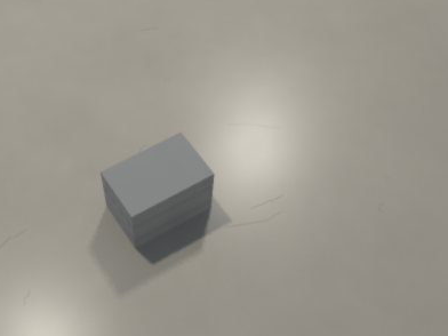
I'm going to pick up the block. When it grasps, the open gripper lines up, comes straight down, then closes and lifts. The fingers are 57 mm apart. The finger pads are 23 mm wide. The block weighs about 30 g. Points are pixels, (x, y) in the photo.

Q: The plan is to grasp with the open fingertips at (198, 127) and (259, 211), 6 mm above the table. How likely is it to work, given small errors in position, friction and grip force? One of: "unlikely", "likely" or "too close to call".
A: unlikely
